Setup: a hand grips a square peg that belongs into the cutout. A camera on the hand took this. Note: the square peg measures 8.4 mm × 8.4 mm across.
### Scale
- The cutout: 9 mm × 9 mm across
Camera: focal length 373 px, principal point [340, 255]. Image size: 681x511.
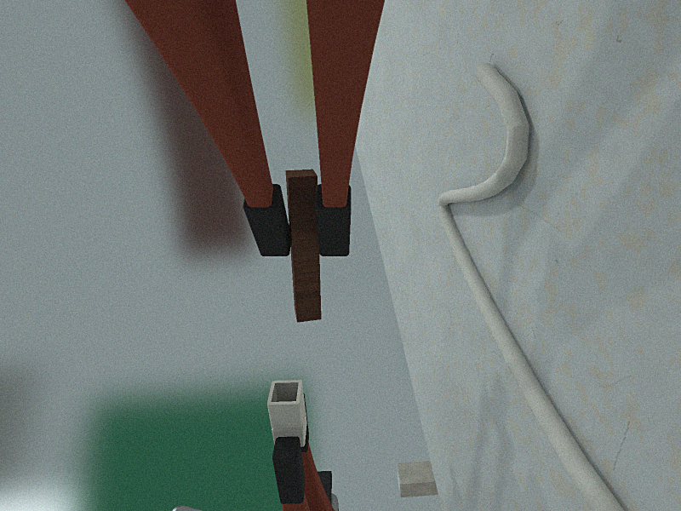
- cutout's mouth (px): [285, 391]
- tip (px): [307, 314]
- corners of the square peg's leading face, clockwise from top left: [294, 308], [317, 306], [321, 319], [297, 322]
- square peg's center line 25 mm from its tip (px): [304, 250]
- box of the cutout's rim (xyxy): [270, 382, 298, 402]
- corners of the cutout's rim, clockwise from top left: [274, 383], [298, 382], [296, 401], [270, 402]
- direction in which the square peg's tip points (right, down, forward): [0.00, 0.90, 0.44]
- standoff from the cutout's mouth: 27.8 mm
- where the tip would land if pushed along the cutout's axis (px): [313, 373]

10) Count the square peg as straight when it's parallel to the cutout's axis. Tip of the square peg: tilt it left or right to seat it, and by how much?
Right by 2°

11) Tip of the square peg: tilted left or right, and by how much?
Left by 2°

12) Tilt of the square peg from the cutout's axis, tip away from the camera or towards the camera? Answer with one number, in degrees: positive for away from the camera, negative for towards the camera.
1

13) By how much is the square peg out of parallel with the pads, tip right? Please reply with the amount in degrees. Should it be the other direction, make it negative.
0

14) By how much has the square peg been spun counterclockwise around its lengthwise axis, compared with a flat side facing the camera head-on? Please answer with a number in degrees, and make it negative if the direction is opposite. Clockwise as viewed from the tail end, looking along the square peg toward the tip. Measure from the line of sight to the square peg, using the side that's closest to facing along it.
6

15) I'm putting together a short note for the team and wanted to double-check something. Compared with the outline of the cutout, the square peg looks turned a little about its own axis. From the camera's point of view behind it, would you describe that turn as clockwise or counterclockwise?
Counterclockwise

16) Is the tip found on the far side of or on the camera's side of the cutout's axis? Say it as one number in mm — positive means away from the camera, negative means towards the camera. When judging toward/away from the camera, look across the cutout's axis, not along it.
6.9

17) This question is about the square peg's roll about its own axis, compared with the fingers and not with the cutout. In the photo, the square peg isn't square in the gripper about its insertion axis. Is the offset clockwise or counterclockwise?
Counterclockwise

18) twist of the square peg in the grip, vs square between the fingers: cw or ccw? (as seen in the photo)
ccw
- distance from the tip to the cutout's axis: 13.2 mm
